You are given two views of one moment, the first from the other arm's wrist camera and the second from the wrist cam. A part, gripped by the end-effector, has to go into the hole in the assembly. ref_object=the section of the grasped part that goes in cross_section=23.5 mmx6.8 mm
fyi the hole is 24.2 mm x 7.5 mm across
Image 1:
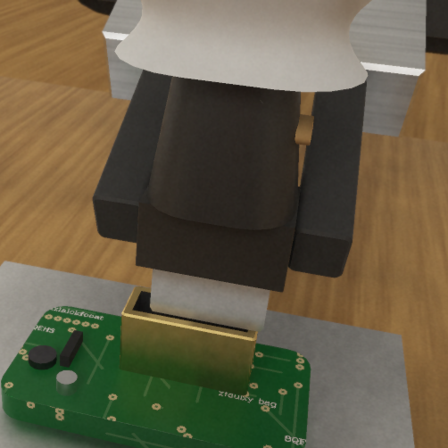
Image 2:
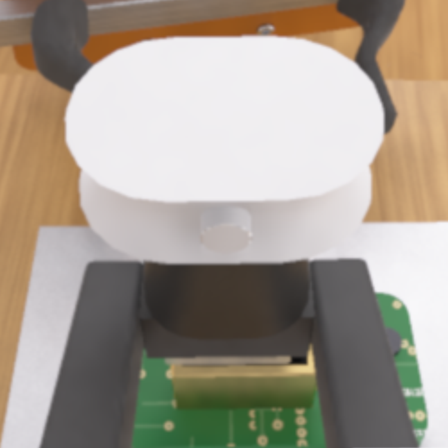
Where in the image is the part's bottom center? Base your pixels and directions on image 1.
[208, 312]
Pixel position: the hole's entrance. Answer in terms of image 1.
[192, 310]
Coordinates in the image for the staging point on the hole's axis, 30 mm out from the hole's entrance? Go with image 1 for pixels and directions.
[206, 181]
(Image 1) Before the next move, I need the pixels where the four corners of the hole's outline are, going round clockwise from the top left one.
[141, 290], [251, 311], [247, 332], [132, 310]
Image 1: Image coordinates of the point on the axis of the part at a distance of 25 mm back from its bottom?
[221, 206]
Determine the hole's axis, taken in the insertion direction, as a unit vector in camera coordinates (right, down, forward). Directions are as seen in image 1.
[-0.06, 0.87, 0.50]
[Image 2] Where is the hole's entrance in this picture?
[244, 347]
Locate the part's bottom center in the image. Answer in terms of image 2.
[227, 348]
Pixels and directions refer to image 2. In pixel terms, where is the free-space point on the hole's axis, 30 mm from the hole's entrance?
[246, 262]
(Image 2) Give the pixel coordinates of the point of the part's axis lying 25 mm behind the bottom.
[226, 279]
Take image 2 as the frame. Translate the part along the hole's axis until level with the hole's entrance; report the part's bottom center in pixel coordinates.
[227, 348]
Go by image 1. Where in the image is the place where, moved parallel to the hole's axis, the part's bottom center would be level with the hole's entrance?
[208, 313]
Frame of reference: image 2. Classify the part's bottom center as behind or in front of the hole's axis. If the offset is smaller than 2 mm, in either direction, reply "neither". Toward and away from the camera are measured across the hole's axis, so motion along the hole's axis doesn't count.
neither
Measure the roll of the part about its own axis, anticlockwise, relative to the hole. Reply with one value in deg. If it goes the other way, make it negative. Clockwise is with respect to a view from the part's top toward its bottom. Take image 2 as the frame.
0
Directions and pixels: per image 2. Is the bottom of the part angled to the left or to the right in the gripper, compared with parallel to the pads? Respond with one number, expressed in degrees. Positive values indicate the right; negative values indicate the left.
0
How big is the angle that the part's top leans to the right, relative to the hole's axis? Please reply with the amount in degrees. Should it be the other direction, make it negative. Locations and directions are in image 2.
0
